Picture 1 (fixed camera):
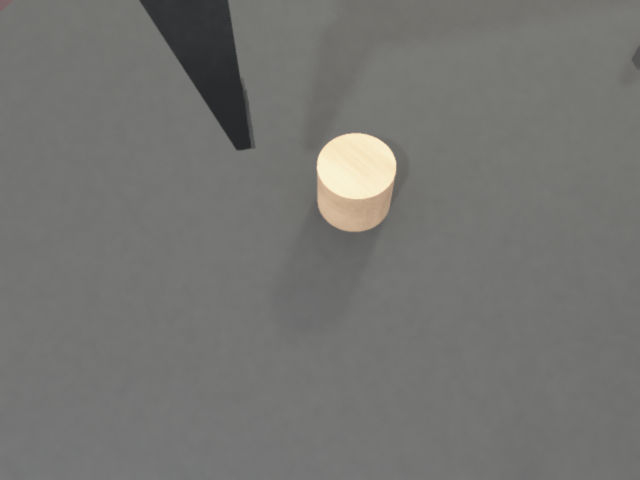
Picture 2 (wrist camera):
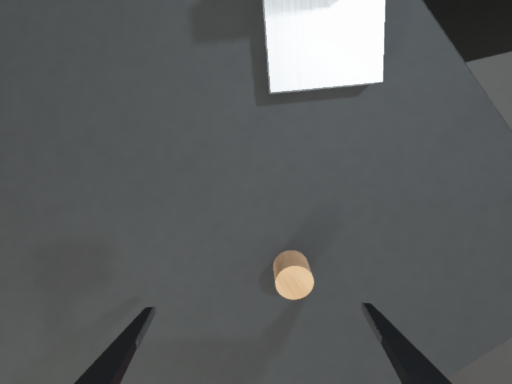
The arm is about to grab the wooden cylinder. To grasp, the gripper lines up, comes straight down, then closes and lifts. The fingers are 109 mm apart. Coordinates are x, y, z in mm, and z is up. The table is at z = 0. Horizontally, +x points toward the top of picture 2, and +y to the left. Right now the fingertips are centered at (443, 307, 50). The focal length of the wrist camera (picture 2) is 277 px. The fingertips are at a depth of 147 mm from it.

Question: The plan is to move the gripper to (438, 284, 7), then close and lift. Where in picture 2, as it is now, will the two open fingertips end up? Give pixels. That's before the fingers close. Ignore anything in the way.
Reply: (211, 273) and (370, 270)

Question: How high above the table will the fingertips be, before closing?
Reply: 7 mm

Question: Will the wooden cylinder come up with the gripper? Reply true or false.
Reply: true
